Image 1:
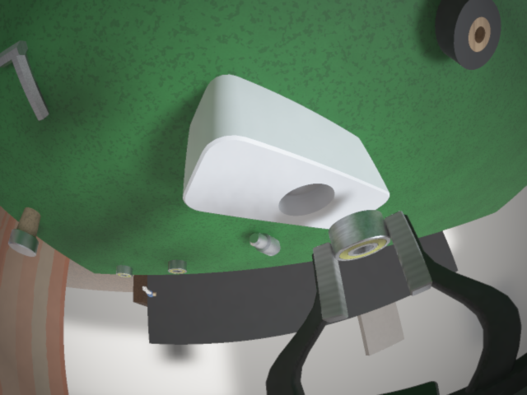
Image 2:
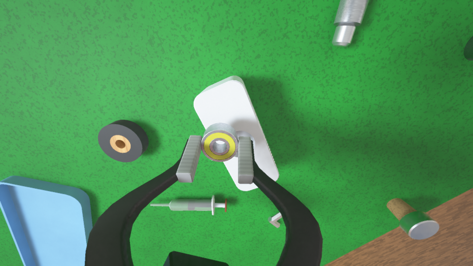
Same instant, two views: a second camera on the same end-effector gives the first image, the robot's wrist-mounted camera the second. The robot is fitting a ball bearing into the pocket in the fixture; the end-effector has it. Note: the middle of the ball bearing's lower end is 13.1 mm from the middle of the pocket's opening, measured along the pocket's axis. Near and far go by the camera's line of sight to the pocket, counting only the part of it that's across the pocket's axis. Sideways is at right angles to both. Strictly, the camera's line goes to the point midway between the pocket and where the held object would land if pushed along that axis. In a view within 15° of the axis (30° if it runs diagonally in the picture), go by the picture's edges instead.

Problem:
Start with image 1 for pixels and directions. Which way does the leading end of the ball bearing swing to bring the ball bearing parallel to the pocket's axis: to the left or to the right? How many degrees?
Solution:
2° left
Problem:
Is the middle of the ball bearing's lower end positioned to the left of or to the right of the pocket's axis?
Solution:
Right
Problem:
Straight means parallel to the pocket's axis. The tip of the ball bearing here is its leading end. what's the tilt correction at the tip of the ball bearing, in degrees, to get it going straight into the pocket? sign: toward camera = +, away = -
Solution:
+3°
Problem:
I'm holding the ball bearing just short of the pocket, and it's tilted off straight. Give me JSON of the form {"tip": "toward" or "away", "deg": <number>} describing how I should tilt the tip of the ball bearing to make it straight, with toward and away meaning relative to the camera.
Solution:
{"tip": "toward", "deg": 3}
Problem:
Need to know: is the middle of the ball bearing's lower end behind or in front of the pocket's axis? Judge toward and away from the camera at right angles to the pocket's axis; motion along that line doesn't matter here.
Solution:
Behind
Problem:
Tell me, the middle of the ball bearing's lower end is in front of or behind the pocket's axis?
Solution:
Behind
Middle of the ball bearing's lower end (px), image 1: [355, 225]
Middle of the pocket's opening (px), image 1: [307, 201]
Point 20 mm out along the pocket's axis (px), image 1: [320, 248]
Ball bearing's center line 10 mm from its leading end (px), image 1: [362, 248]
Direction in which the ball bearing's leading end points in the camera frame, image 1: [-0.10, -0.82, 0.56]
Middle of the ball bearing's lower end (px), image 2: [220, 138]
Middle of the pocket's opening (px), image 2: [240, 144]
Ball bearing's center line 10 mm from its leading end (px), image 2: [219, 146]
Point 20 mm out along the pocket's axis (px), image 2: [240, 158]
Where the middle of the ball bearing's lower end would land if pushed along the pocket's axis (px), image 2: [222, 130]
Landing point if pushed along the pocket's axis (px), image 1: [345, 197]
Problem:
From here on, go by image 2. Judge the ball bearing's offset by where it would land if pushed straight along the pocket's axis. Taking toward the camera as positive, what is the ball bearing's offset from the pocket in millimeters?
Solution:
10.3 mm
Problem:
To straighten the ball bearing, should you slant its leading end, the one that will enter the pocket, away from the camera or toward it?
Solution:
away
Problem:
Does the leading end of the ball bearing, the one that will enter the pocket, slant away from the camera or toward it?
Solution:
toward
